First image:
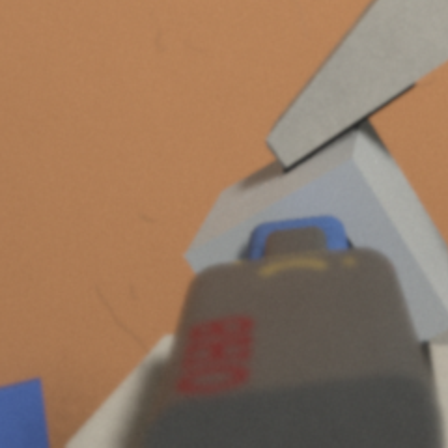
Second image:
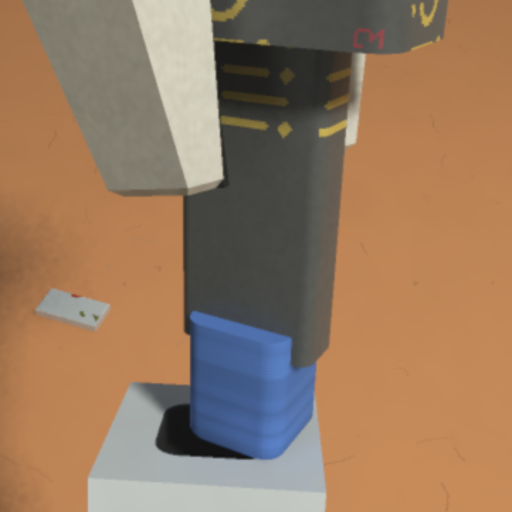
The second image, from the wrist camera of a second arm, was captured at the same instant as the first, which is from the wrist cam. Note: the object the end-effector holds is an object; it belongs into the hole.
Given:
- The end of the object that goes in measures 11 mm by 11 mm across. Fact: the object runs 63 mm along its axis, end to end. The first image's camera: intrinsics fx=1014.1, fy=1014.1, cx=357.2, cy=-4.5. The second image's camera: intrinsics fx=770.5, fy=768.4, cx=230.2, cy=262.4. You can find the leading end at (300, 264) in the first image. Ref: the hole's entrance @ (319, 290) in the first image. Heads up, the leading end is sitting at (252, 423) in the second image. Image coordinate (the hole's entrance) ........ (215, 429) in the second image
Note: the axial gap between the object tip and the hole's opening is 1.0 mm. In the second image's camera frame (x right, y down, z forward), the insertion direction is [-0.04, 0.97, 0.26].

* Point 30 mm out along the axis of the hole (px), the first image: (288, 434)
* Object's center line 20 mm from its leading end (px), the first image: (303, 333)
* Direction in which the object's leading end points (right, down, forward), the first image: [-0.07, -0.06, 1.00]
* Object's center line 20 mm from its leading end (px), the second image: (258, 254)
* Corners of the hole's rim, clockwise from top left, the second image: (169, 403), (268, 409), (267, 459), (154, 452)
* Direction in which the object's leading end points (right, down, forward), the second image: [-0.02, 0.92, 0.39]
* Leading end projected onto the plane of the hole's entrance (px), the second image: (251, 431)
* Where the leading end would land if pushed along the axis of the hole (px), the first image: (301, 261)

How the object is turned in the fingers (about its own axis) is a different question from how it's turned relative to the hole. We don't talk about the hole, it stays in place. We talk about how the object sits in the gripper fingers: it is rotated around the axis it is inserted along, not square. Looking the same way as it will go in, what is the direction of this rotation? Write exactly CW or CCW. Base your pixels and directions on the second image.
CCW

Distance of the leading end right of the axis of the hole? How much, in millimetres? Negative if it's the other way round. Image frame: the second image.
4.0

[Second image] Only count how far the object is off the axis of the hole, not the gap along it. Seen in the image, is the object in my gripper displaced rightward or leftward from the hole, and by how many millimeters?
Rightward, 4.0 mm

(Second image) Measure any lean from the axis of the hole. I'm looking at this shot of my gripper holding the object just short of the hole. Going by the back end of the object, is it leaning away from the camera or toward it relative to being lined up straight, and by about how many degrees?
Toward the camera, 8°

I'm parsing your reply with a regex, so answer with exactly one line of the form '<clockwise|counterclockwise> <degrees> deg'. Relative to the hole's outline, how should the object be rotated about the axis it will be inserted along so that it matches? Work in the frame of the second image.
counterclockwise 26 deg

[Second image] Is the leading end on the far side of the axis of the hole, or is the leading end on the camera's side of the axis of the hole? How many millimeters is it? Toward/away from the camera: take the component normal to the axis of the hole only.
0.1 mm to the camera's side

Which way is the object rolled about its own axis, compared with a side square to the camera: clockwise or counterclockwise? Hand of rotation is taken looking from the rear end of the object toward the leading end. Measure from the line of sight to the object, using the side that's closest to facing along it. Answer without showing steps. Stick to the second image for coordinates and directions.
Clockwise

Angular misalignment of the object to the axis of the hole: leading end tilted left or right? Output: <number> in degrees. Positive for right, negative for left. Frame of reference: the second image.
1

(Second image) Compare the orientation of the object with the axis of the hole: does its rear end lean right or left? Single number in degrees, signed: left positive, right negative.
1

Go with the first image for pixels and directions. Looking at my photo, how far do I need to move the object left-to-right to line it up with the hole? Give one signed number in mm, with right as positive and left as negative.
+2.9 mm

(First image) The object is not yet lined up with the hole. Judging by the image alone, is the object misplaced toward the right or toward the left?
Toward the left
